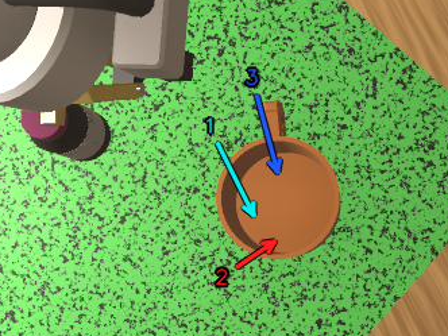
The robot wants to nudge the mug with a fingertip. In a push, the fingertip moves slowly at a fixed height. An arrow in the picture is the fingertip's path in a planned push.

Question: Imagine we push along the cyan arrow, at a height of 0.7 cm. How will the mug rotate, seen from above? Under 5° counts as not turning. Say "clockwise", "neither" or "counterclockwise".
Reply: counterclockwise
